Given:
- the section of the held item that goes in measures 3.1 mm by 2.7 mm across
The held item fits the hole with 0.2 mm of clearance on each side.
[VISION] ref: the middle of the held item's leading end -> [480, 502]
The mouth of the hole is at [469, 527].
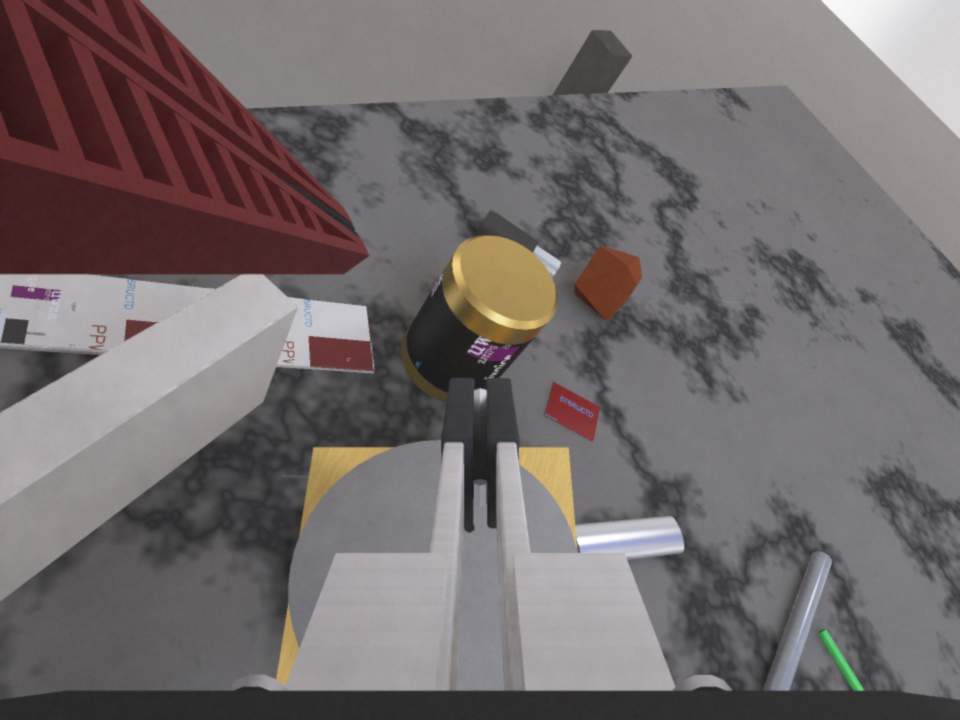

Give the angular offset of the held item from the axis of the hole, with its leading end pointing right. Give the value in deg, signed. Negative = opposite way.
0

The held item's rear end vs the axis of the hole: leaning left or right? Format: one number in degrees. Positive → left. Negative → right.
0

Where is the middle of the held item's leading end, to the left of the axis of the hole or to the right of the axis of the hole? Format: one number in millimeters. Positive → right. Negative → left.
+3.4

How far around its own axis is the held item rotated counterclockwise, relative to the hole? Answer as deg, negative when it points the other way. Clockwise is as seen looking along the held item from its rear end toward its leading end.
0

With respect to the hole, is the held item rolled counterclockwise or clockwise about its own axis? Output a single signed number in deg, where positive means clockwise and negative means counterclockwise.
0

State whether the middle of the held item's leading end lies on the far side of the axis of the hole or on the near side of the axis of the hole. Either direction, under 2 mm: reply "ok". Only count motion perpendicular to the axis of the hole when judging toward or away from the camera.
ok

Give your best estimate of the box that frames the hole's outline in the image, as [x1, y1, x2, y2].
[464, 522, 474, 532]

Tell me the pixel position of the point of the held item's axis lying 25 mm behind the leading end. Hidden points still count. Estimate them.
[480, 463]

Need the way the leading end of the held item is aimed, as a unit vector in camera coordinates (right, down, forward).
[0.00, 0.57, 0.82]

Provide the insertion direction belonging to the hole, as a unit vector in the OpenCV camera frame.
[0.00, 0.57, 0.82]

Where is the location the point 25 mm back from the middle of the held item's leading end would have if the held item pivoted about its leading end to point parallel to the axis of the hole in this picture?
[480, 463]

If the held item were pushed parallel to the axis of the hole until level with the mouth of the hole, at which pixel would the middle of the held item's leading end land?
[480, 528]
